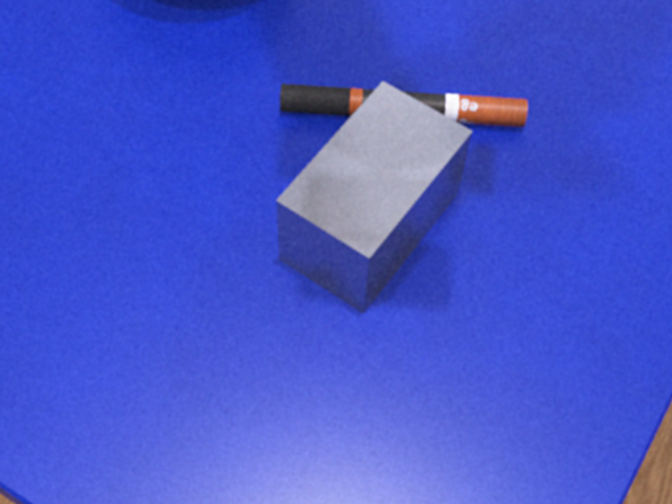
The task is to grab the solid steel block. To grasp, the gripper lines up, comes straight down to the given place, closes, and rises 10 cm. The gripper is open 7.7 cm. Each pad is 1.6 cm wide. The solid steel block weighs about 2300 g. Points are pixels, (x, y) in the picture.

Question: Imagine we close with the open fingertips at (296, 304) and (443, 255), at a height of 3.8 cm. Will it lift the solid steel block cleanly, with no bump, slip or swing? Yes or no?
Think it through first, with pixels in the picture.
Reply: Way in: clear.
The fingers overlap it by 2.0 cm from their tips.
They meet a corner or a slope.
That's too steep for friction to hold.
Answer: No
